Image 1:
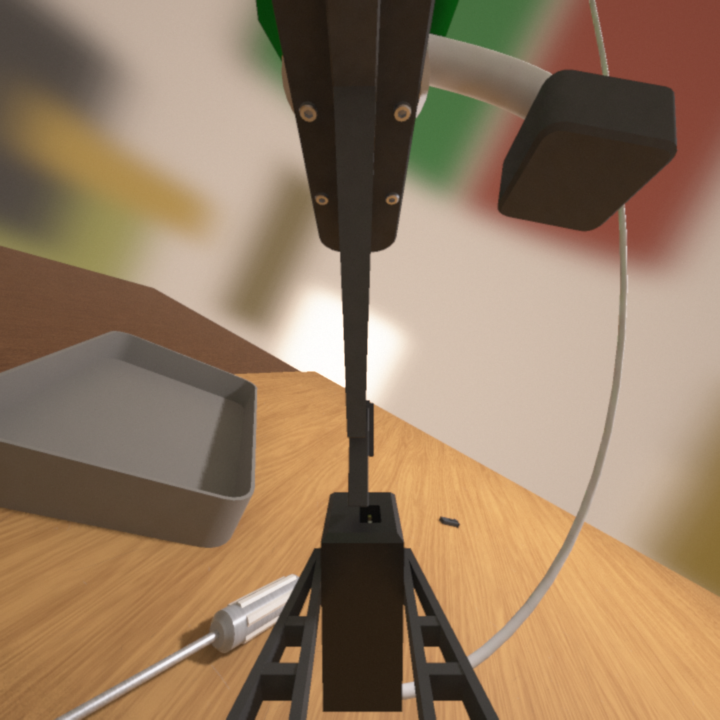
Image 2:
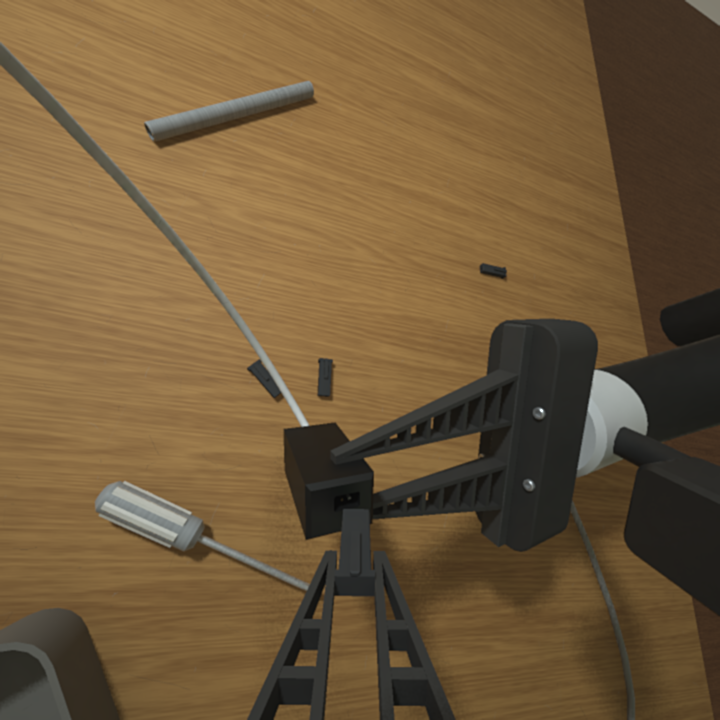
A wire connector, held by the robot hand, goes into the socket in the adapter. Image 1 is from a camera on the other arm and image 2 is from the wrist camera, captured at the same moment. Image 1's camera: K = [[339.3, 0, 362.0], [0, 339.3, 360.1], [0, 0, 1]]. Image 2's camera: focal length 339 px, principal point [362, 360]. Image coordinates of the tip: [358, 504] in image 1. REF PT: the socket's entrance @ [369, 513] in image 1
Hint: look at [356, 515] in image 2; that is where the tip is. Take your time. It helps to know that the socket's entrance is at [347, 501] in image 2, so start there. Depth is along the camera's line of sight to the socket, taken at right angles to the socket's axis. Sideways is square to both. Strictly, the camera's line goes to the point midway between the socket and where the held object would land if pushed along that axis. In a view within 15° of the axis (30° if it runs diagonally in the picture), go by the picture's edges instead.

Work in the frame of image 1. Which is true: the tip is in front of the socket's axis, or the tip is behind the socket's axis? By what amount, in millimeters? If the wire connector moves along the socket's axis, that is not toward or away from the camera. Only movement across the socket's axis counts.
in front, 1.7 mm
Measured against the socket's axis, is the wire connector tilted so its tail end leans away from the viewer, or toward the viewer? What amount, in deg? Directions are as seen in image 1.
away, 21°
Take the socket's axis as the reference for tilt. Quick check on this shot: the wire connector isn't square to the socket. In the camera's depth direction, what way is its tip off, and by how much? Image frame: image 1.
Toward the camera, 21°
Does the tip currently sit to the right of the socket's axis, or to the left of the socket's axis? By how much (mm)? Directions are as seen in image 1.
left, 3.0 mm
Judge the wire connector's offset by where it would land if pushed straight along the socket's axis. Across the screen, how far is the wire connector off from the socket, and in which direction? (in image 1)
3.0 mm to the left
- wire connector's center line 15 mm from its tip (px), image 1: [358, 442]
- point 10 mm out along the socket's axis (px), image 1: [370, 476]
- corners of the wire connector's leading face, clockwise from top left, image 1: [348, 502], [367, 502], [368, 507], [347, 506]
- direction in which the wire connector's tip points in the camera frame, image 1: [-0.01, 0.97, -0.26]
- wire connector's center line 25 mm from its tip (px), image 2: [354, 584]
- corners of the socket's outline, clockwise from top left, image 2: [334, 496], [360, 491], [359, 506], [334, 512]
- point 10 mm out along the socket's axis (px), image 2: [358, 522]
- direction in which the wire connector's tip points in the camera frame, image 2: [-0.01, -0.20, 0.98]
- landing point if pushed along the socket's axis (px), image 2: [352, 509]
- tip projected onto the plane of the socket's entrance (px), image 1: [358, 517]
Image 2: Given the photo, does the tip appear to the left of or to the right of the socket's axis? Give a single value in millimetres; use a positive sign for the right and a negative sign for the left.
+0.3
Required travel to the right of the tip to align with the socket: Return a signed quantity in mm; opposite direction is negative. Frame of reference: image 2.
-0.3
